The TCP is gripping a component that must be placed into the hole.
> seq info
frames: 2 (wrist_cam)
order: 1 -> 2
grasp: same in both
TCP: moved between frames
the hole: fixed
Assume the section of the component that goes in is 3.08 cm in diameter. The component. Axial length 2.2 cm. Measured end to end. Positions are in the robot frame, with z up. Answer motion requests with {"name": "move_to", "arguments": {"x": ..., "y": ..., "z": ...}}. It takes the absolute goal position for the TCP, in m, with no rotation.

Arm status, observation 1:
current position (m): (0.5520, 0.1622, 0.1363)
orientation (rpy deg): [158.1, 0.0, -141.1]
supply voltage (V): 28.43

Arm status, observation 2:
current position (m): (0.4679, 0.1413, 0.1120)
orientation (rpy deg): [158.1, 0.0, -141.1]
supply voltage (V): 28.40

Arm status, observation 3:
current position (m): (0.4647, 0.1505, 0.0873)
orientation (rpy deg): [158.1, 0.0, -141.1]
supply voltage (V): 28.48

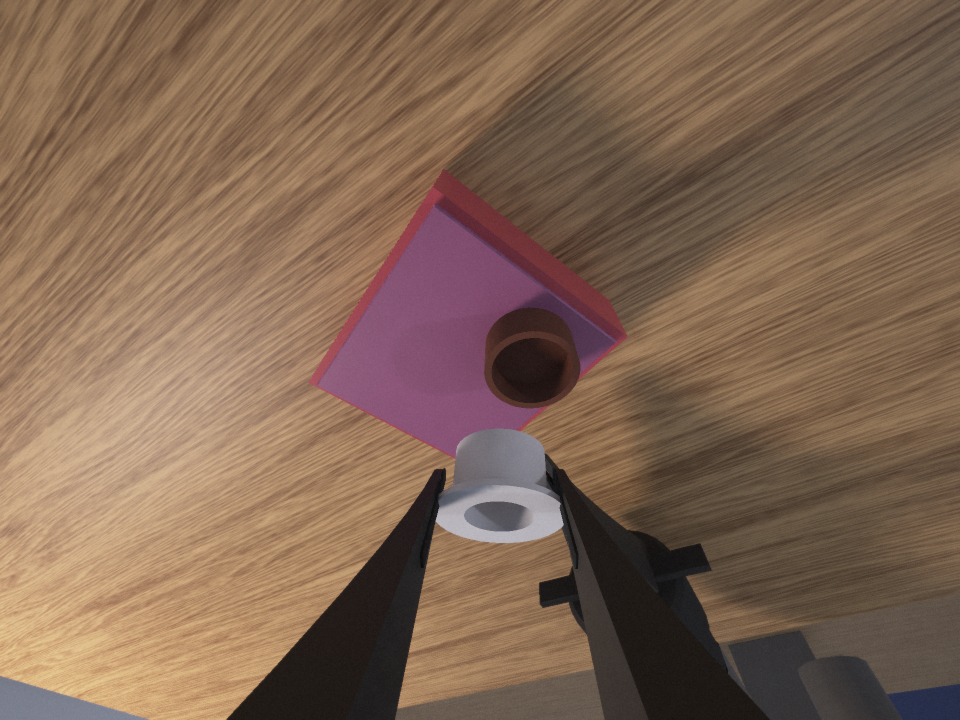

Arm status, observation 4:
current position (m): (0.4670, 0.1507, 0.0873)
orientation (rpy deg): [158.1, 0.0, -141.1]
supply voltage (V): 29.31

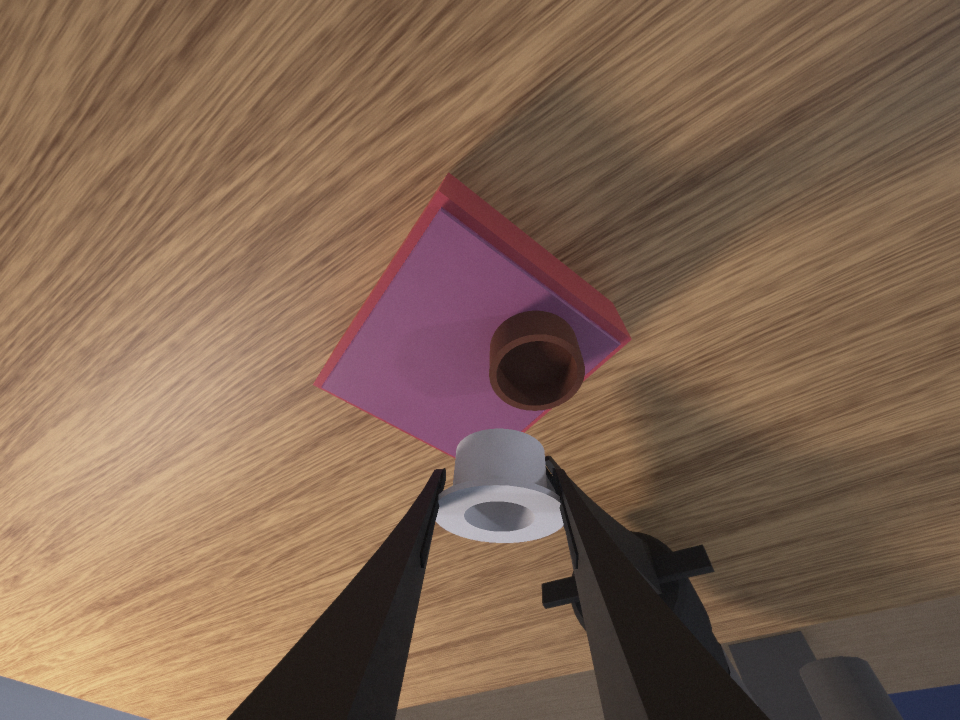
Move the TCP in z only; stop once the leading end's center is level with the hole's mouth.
{"name": "move_to", "arguments": {"x": 0.4670, "y": 0.1507, "z": 0.0590}}

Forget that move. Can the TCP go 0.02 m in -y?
{"name": "move_to", "arguments": {"x": 0.4670, "y": 0.1307, "z": 0.0873}}

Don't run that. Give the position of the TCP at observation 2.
(0.4679, 0.1413, 0.1120)
